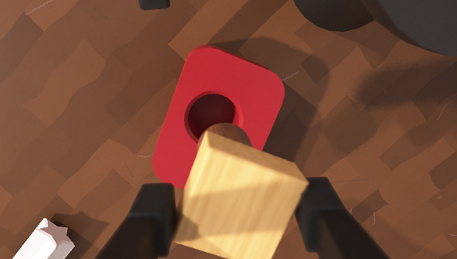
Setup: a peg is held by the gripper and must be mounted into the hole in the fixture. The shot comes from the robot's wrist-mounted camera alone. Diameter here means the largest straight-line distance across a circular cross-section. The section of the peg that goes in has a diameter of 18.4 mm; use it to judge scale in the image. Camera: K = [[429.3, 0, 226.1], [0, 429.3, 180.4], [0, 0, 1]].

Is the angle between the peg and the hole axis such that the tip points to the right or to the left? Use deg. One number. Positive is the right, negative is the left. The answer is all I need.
0.0
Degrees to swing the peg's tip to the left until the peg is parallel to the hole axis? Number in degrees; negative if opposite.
0.0
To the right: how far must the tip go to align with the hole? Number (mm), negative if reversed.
-2
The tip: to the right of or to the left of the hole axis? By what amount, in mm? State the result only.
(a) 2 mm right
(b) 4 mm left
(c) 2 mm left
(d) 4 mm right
a
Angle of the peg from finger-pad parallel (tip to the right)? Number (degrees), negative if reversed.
-4.2
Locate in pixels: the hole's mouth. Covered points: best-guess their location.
(213,120)
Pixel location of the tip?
(224,147)
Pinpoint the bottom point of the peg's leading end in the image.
(224,167)
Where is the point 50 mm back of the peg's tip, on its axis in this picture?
(237,206)
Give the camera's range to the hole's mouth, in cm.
19.0 cm
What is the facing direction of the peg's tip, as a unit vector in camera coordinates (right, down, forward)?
[-0.07, -0.35, 0.93]
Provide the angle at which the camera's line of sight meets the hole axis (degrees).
12.7°
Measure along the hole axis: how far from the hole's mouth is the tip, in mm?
Unclear when looking along the axis: roughly 33 to 53 mm. A side view would settle it.
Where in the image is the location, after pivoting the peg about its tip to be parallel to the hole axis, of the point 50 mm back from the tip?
(237,206)
